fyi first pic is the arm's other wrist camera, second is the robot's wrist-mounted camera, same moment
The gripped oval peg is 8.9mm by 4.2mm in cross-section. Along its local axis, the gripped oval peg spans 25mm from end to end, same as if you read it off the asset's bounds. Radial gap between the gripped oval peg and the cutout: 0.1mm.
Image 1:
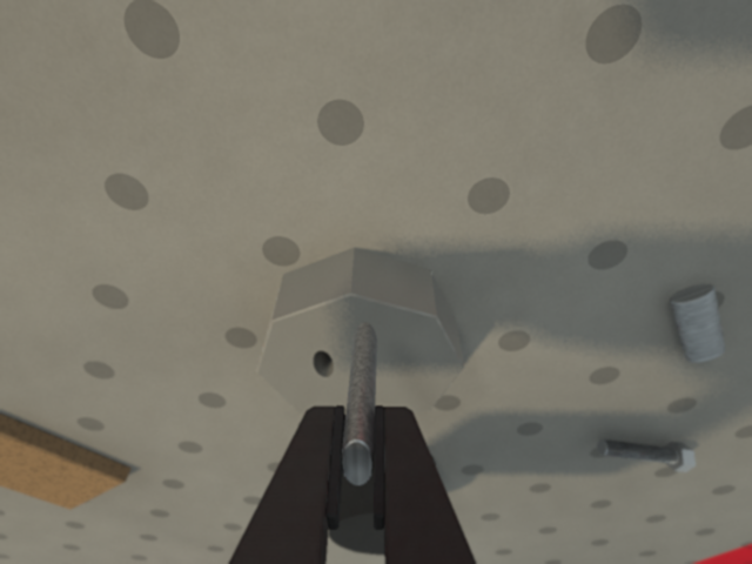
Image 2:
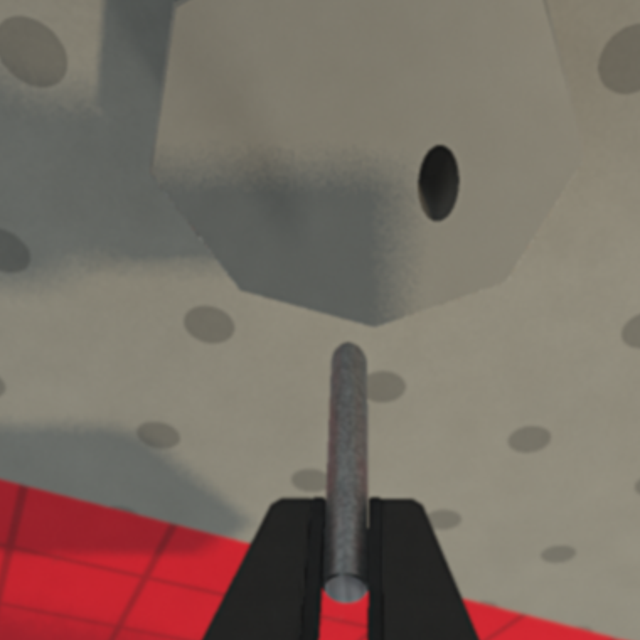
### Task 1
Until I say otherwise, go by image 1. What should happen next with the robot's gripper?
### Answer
Tilt the gripped oval peg's tail end 10 degrees away from the camera, pivoting on its leading end. Turn it 3 degrees counterclockwise, as seen from its tail end. Move the gripped oval peg 7.8 mm left and 18.8 mm away from the camera. Then slide it straight in.
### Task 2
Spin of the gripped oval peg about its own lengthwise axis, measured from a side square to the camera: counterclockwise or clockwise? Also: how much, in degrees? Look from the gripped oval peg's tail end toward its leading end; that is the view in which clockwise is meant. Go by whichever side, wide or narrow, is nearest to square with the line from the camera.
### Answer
4 degrees counterclockwise
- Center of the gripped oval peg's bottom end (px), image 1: [365, 342]
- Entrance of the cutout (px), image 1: [323, 364]
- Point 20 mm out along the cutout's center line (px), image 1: [312, 451]
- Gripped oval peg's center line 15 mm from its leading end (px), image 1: [361, 406]
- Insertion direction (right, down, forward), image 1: [0.01, -0.66, 0.75]
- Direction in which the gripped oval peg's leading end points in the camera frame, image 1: [0.02, -0.51, 0.86]
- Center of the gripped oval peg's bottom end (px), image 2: [349, 364]
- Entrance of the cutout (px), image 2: [438, 184]
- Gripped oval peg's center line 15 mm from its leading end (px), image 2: [347, 488]
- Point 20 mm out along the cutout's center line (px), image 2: [456, 303]
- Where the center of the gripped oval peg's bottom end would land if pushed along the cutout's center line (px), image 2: [351, 312]
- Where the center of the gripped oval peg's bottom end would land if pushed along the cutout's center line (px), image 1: [366, 305]
